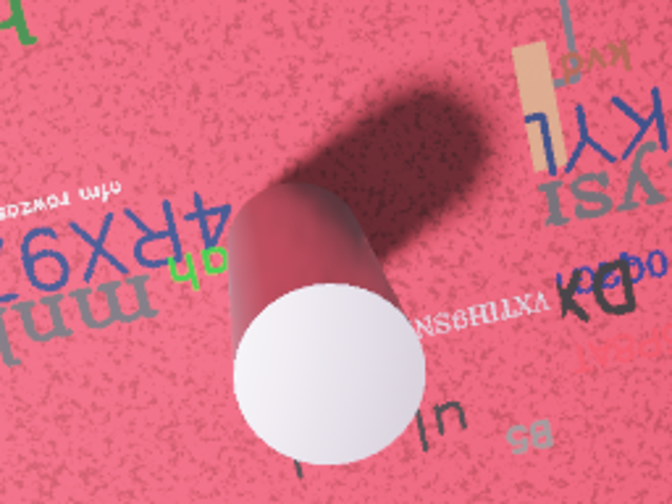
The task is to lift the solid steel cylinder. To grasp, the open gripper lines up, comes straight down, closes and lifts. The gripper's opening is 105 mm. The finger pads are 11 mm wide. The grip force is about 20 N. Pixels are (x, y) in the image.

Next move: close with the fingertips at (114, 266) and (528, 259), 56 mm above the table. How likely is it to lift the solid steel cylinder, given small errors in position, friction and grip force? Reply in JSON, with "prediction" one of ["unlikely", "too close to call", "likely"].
{"prediction": "too close to call"}
